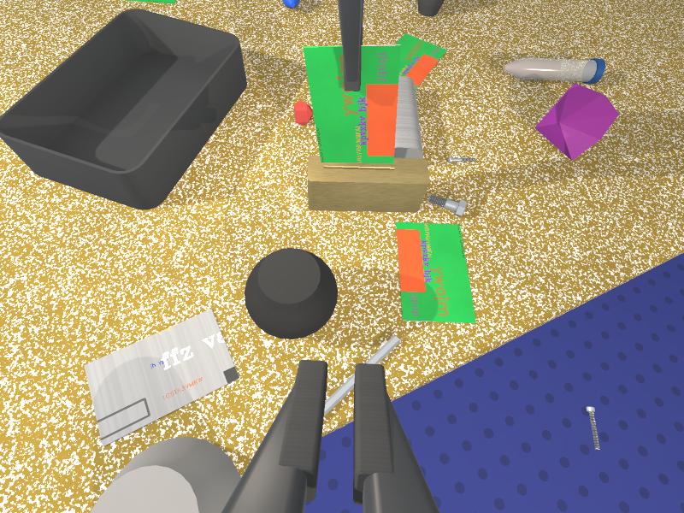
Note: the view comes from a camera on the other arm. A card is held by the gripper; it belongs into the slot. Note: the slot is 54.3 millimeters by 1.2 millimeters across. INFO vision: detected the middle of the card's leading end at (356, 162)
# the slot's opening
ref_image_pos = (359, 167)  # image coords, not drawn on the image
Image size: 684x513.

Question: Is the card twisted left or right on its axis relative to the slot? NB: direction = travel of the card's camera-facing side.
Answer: Left
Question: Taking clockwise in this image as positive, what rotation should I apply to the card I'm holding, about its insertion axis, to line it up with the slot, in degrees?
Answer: -7°
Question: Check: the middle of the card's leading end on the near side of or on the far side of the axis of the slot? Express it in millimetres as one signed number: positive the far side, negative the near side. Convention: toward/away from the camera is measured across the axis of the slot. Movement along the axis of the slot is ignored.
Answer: -5
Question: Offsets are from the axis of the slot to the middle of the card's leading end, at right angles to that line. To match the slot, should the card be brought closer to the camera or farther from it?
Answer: Farther
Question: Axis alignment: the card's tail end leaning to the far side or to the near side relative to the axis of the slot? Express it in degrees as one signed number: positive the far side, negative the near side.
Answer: 3
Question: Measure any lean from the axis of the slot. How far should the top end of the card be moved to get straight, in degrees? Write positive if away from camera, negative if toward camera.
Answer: -3°
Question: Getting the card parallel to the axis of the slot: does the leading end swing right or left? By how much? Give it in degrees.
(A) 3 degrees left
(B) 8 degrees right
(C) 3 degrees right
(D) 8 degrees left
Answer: D
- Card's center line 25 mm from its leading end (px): (355, 135)
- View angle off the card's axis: 46 degrees
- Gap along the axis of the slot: 11 mm
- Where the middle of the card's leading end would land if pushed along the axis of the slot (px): (355, 172)
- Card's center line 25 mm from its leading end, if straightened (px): (360, 137)
